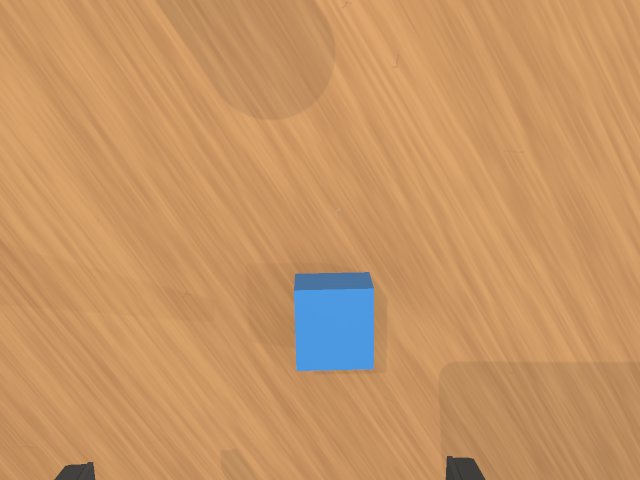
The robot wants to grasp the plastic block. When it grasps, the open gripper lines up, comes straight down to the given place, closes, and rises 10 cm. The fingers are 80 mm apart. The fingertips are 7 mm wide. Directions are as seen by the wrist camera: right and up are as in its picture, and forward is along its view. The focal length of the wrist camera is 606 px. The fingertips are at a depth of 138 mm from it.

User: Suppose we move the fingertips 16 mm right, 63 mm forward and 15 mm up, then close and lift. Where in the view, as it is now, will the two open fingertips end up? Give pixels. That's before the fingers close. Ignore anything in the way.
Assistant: [214, 355] and [455, 351]

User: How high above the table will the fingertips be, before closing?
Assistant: 1 mm

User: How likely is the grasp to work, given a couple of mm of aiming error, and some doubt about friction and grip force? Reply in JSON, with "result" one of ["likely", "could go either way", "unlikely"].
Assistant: {"result": "could go either way"}

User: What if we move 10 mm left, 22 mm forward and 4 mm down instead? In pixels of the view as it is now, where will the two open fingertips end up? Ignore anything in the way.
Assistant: [87, 457] and [390, 452]
